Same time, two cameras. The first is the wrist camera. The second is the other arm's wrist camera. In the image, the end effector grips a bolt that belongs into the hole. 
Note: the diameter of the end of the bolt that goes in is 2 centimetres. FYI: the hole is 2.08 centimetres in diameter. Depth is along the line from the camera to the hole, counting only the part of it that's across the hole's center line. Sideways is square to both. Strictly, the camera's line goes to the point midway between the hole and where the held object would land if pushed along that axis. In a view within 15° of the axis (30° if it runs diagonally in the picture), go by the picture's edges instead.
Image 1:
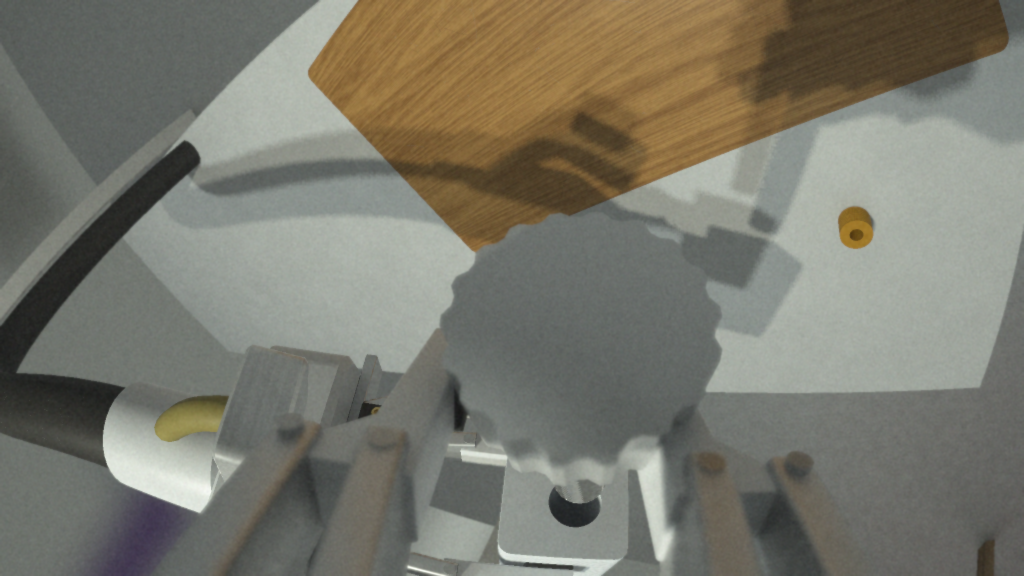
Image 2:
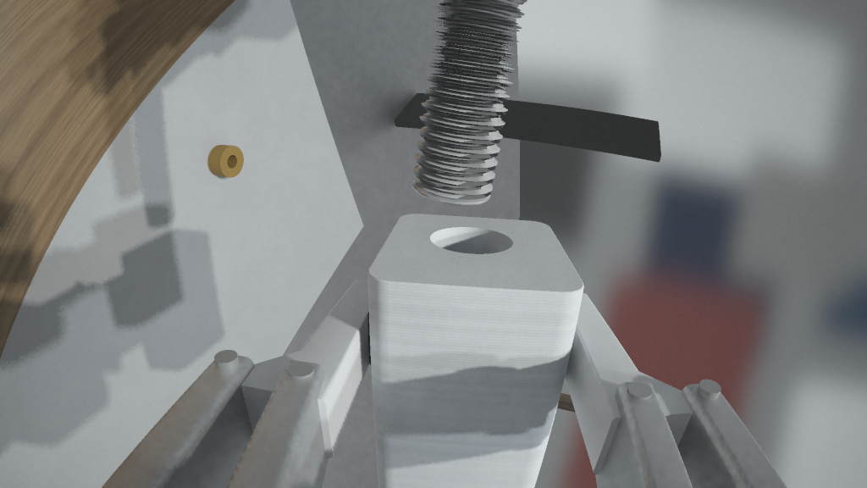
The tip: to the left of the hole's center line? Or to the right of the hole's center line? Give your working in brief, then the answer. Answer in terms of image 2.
Tip at [451, 191], hole at [471, 239]
Gap along the axis ≈ 11.9 mm
Pushed straight in, it lands at [448, 237]
Its miss has a component of 22.9 px left
Scale that way ≈ 4.0 px/mm
Offset = 22.9 / 4.0 = 5.7 mm
=> left
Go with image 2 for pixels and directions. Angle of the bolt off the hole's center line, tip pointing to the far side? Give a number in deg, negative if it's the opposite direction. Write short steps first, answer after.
If it were straight, the bolt would be seen about 78° from end-on
It's seen about 71° from end-on
Its tail end leans 78 - 71 = 7° to the near side, so its tip points to the far side
=> 7
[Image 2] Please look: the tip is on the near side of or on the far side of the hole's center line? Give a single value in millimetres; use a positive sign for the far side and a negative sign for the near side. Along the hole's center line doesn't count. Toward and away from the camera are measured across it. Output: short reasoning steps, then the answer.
Image 2: tip at [451, 191], hole at [471, 239]
Image 1: tip at [580, 478], hole at [575, 502]
Let g be the gap along the axis, d the offset away from image 2's camera, and s the offset to the right in image 2
s ≈ -5.7 mm
In image 2 it looks 11.3 mm out along the axis: 0.95 g + 0.31 d + 0.01 s = 11.3
In image 1 it looks -1.9 mm across the axis (right is positive): 0.94 d + 0.35 s = -1.9
Solving: g = 11.9 mm, d = 0.1 mm
=> 0.1
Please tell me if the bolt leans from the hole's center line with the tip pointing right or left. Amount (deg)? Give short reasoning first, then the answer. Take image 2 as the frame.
Tip at [451, 191]
30 mm back along its center line: [470, 67]
If it were straight, that would be at [456, 66]
The difference has a component of 14.5 px right
At about 4.4 px/mm, that's 14.5 / 4.4 = 3.3 mm
Its tail end leans asin(3.3 / 30) = 6° that way, so its tip points left
=> 6 degrees left
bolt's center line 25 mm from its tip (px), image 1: [580, 461]
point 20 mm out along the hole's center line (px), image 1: [582, 486]
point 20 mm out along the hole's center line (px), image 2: [476, 159]
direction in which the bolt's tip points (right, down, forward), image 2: [-0.14, 0.88, 0.45]
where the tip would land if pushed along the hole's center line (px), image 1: [576, 488]
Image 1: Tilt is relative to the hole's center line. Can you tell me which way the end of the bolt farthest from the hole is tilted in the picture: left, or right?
Left
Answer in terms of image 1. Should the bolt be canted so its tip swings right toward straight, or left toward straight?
Left
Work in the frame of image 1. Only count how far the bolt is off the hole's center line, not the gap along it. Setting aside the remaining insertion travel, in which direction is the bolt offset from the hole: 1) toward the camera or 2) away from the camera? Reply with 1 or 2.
2
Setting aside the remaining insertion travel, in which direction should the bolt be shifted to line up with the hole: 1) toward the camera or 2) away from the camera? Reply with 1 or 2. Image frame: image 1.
1
